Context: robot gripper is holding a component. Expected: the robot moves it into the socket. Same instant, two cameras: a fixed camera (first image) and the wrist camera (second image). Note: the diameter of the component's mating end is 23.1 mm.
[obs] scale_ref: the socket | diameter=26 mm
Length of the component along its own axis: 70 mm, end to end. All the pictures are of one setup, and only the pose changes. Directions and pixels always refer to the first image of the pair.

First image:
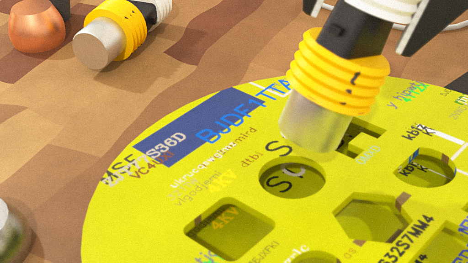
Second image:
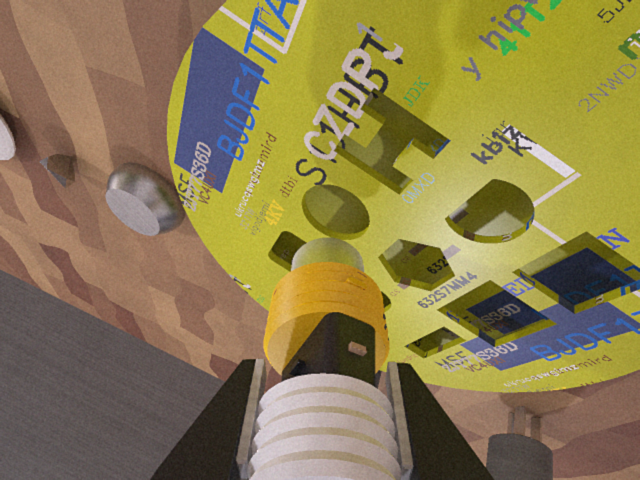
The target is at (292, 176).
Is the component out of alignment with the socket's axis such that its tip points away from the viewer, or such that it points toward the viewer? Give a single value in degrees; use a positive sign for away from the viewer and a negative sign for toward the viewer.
-10
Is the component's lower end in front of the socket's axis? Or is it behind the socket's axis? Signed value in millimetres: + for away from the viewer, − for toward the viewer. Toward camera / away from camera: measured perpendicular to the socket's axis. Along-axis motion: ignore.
-3.0
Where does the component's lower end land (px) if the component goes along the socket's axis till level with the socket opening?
(305, 181)

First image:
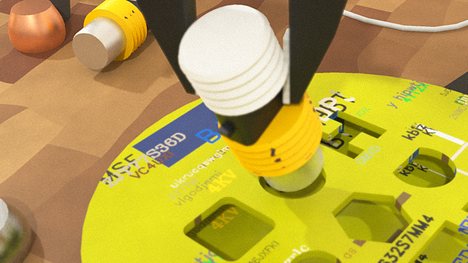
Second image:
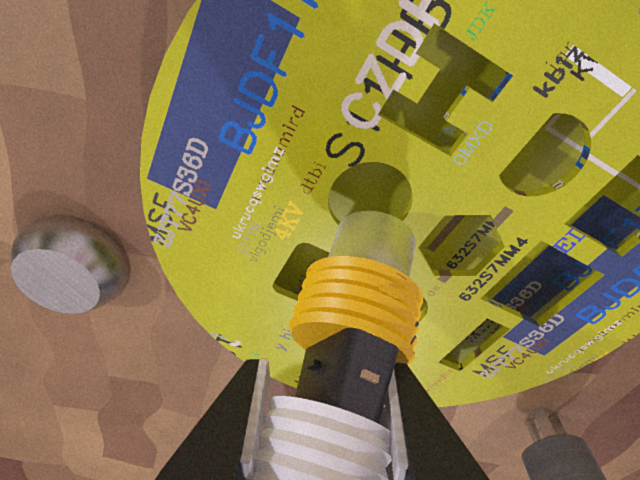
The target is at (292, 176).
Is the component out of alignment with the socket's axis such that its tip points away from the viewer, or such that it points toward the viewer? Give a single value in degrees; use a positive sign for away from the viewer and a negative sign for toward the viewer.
19
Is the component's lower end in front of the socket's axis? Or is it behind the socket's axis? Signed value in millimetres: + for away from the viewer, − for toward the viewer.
-6.0
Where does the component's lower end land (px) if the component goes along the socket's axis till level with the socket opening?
(293, 186)

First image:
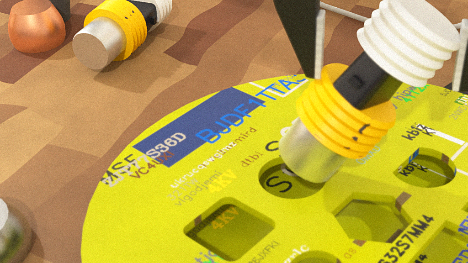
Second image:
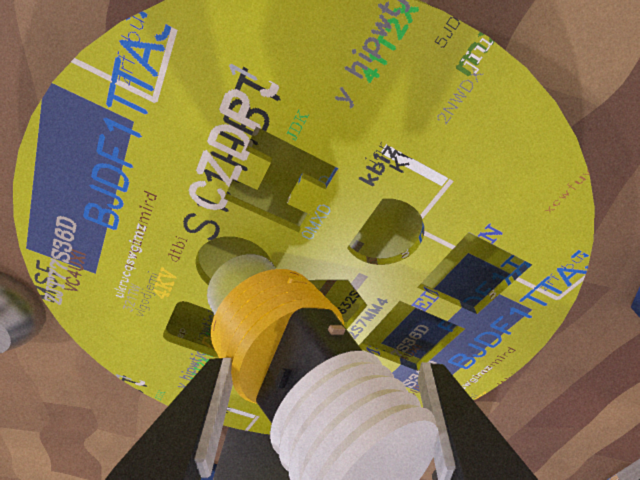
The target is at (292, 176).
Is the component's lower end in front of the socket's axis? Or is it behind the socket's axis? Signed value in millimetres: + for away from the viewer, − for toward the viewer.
-0.7
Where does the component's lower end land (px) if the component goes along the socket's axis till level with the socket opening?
(302, 177)

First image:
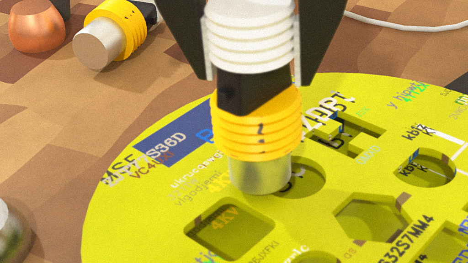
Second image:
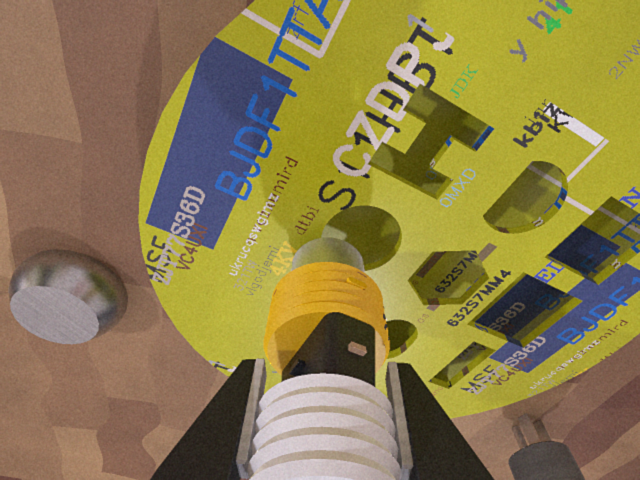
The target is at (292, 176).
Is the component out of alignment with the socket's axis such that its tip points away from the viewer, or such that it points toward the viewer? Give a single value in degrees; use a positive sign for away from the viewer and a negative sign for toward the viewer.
-1
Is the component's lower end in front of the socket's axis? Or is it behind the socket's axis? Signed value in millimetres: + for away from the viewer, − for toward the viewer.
-4.7
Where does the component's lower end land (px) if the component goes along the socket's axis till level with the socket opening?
(260, 184)

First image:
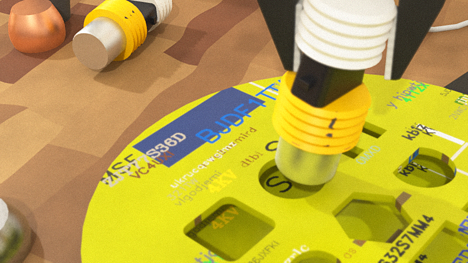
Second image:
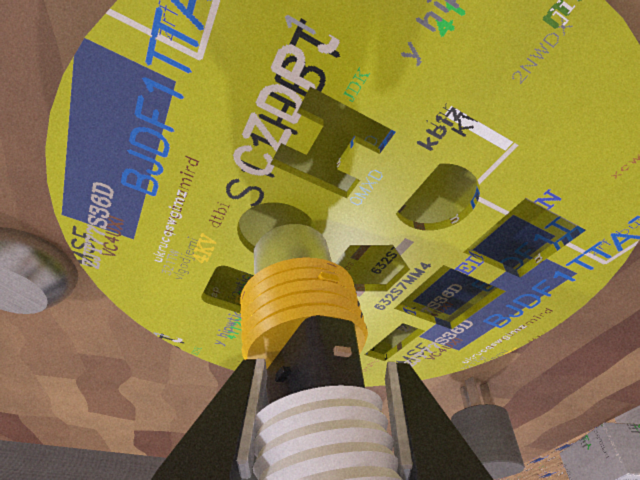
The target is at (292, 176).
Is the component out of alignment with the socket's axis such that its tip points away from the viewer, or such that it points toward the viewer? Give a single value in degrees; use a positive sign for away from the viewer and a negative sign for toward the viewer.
1
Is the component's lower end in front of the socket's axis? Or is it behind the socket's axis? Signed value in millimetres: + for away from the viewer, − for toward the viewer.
-1.4
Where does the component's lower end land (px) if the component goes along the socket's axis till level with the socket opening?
(304, 179)

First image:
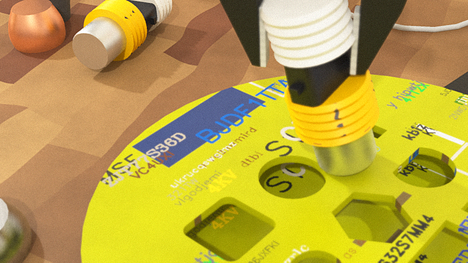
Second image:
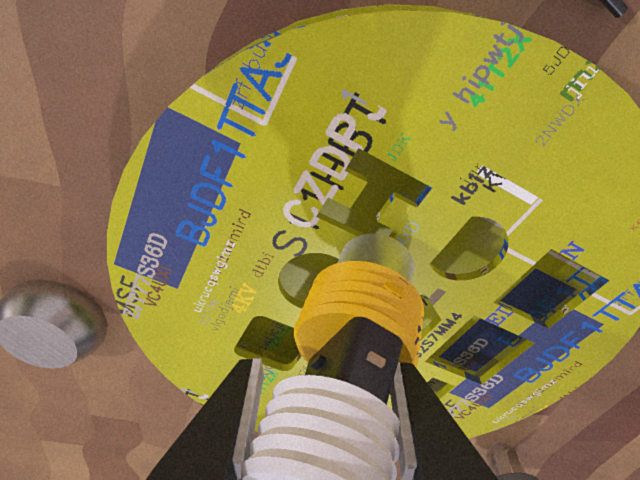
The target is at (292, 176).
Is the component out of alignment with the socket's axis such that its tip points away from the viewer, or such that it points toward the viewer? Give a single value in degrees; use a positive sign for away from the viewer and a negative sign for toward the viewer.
3
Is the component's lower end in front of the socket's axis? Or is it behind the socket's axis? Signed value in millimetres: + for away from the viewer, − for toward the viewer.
9.9
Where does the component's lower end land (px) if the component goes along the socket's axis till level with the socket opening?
(347, 162)
